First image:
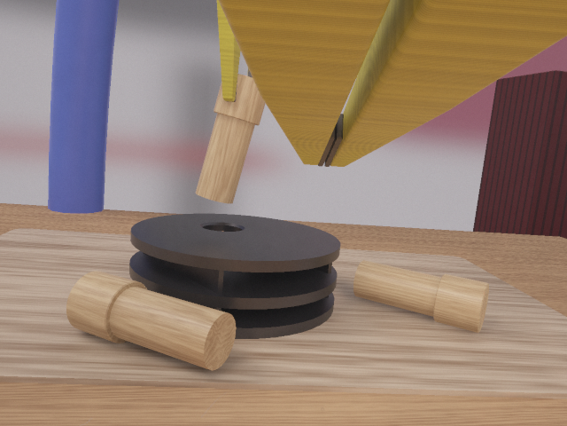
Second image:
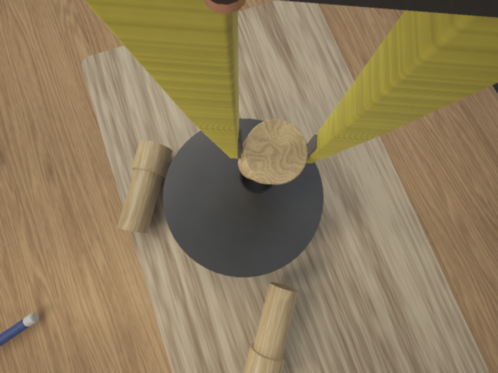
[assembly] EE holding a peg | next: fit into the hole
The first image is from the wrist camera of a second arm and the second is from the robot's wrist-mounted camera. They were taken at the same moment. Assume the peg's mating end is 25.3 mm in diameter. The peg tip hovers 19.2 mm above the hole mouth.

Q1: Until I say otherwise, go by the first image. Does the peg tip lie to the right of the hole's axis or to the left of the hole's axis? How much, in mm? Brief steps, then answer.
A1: Leading end at [214, 197], hole at [222, 226]
Gap along the axis ≈ 19.2 mm
Pushed straight in, it lands at [212, 226]
Its miss has a component of 10.3 px to the left
Scale that way ≈ 1.51 px/mm
Offset = 10.3 / 1.51 = 6.8 mm
=> left, 6.8 mm
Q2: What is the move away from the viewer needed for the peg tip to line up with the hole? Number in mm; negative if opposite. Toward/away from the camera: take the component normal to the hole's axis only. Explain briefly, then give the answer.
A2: The first image: leading end at [214, 197], hole at [222, 226]
The second image: leading end at [254, 163], hole at [257, 175]
Let g be the gap along the axis, d the offset away from the first image's camera, and s the offset to the right in the first image
s ≈ -6.8 mm
In the first image it looks 18.5 mm out along the axis: 0.98 g + 0.2 d = 18.5
In the second image it looks -5.1 mm across the axis (right is positive): 0.78 d + 0.63 s = -5.1
Solving: g = 19.1 mm, d = -1.0 mm
=> 1.0
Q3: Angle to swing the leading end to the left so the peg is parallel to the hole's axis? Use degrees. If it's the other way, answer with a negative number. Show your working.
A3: Leading end at [214, 197]
50 mm back along its center line: [234, 123]
If it were straight, that would be at [219, 120]
The difference has a component of 15.7 px to the right
At about 1.57 px/mm, that's 15.7 / 1.57 = 10.0 mm
Its top leans asin(10.0 / 50) = 12° that way, so its leading end points to the left
=> -12
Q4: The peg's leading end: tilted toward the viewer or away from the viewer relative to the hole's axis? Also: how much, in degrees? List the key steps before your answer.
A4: If it were straight, the peg would be seen about 82° from end-on
It's seen about 82° from end-on
Its top leans 82 - 82 = 0°
=> 0°
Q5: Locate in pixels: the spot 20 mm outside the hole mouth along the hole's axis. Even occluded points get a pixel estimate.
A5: [224, 197]
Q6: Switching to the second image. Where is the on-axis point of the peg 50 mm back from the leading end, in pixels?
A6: [265, 157]
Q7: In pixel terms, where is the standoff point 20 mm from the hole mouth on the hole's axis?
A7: [259, 170]
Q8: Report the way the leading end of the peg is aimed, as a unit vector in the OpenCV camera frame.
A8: [-0.11, -0.02, 0.99]
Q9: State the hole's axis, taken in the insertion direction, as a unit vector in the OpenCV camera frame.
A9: [-0.03, 0.17, 0.99]
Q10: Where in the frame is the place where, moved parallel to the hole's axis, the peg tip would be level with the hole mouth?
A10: [253, 168]
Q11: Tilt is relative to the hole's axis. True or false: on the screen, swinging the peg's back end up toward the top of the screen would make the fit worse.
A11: False
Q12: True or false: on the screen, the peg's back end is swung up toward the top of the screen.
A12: False
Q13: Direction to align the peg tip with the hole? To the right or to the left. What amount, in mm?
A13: right, 3.5 mm
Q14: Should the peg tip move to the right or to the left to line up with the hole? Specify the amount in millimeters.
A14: right, 3.5 mm
